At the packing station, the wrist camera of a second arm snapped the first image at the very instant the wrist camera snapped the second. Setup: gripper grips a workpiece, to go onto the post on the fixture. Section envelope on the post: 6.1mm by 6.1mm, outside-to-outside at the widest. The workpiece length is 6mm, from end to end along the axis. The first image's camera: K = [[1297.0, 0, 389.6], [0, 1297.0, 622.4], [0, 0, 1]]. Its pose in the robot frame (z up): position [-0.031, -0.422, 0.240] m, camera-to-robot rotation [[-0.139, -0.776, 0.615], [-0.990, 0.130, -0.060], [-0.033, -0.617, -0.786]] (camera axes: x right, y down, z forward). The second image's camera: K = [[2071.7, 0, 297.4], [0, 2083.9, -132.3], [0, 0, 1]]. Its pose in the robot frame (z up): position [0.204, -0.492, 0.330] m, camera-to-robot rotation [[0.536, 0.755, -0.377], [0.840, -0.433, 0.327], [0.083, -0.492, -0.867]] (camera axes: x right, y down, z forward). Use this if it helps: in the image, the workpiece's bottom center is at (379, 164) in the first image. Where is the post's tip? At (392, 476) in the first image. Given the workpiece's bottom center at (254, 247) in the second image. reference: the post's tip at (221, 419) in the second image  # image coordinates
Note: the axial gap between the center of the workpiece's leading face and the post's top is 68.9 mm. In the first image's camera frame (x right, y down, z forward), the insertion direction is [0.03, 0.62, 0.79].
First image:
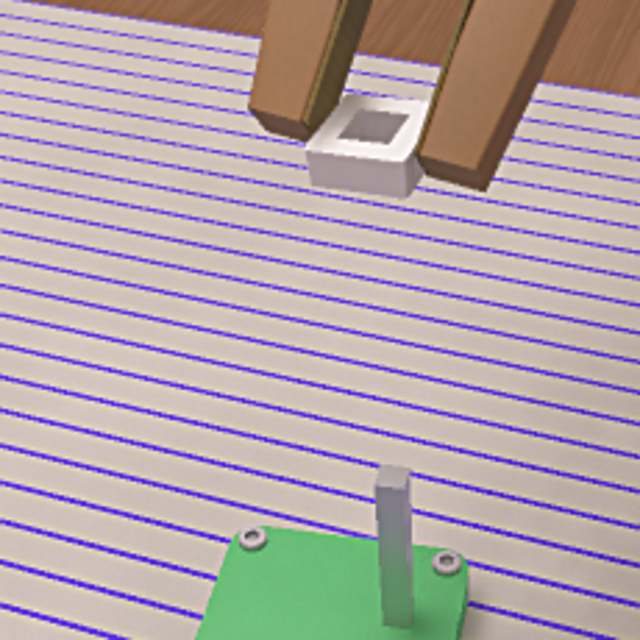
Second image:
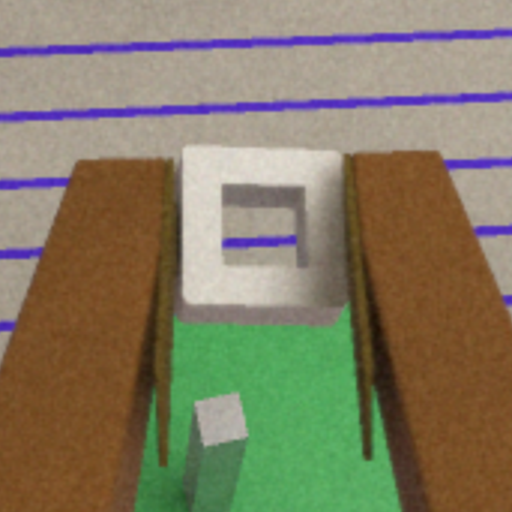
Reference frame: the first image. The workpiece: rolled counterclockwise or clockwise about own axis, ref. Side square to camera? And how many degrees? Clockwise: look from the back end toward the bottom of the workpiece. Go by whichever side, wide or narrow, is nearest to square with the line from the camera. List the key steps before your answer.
Across its bottom, its midline runs from (331, 158) to (428, 170)
Square to the camera, that would run from (326, 172) to (431, 156)
So it's rolled about 27° clockwise
Final answer: Clockwise, 27°
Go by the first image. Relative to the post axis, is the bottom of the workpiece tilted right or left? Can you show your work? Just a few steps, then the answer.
Bottom at (379, 164)
10 mm back along its center line: (371, 104)
If it were straight, that would be at (376, 104)
The difference has a component of 5.6 px left
At about 6.64 px/mm, that's 5.6 / 6.64 = 0.8 mm
Its back end leans asin(0.8 / 10) = 5° that way, so its bottom points right
Final answer: Right
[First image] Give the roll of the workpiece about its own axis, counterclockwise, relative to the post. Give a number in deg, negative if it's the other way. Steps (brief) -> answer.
Across its bottom, its midline runs from (331, 158) to (428, 170)
Matched to the post, that would run from (328, 164) to (431, 164)
So it's rolled about 12° clockwise
Final answer: -12
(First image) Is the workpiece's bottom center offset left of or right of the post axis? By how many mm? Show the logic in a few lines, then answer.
Bottom at (379, 164), post at (392, 476)
Gap along the axis ≈ 68.9 mm
Pushed straight on, it lands at (393, 475)
Its miss has a component of 0.9 px right
Scale that way ≈ 5.04 px/mm
Offset = 0.9 / 5.04 = 0.2 mm
Final answer: Right, 0.2 mm
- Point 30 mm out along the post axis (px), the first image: (386, 358)
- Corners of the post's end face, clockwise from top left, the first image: (380, 463), (410, 467), (404, 489), (374, 485)
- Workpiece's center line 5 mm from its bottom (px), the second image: (262, 230)
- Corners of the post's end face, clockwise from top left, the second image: (194, 401), (238, 392), (248, 436), (203, 446)
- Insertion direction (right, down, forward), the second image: [-0.08, 0.49, 0.87]
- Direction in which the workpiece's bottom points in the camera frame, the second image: [-0.17, 0.50, 0.85]
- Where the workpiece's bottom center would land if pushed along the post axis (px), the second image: (220, 421)
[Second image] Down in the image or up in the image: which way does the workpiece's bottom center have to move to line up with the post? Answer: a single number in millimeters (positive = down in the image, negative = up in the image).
-0.3
